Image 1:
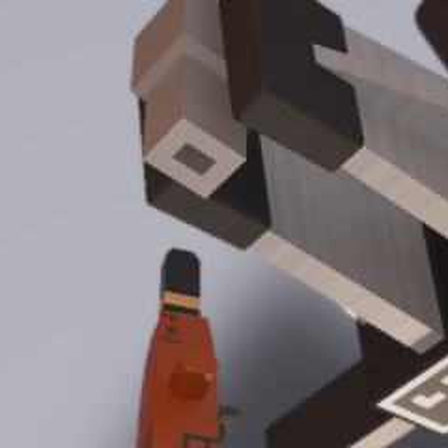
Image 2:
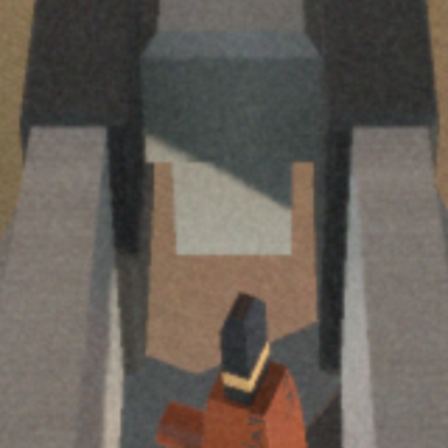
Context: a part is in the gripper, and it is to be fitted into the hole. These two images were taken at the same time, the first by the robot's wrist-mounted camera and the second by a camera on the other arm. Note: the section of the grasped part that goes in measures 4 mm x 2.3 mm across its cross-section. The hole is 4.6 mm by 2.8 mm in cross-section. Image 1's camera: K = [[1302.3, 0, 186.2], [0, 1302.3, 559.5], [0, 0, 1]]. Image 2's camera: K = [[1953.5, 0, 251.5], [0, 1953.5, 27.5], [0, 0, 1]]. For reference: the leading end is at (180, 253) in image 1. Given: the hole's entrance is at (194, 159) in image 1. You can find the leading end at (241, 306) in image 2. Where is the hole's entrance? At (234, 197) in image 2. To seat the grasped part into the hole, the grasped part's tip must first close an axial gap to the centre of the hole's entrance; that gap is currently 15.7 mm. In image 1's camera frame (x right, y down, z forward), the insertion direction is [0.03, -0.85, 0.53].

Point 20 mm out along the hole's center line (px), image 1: (189, 283)
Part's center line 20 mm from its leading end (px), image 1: (177, 401)
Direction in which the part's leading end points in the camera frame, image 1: [0.01, -0.88, 0.47]
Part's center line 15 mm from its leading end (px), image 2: (250, 413)
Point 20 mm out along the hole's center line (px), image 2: (235, 347)
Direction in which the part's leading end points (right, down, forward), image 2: [-0.05, -0.69, -0.72]
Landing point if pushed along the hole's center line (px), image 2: (240, 185)
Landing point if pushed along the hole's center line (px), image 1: (185, 157)

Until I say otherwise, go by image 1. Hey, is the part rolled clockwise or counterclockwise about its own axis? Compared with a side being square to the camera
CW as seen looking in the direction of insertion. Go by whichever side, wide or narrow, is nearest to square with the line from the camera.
Clockwise

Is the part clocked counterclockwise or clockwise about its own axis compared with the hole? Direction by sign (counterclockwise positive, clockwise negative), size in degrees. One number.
21

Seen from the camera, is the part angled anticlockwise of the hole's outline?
Yes

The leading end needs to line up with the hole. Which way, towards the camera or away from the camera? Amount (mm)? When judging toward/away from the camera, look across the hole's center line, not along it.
Away, 0.3 mm

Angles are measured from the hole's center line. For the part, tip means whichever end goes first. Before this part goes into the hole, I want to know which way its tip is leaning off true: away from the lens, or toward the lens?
Toward the lens

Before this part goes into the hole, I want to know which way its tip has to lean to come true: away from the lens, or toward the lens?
Away from the lens

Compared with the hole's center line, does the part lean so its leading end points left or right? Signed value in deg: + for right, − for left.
-1

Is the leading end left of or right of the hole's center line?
Left

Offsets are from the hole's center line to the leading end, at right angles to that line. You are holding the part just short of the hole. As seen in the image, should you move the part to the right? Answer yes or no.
Yes

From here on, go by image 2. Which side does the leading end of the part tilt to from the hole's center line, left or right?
Left

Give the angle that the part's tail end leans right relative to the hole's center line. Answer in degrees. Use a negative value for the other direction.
3

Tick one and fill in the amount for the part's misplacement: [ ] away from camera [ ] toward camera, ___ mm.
Away from camera, 1.0 mm

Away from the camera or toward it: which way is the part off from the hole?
away
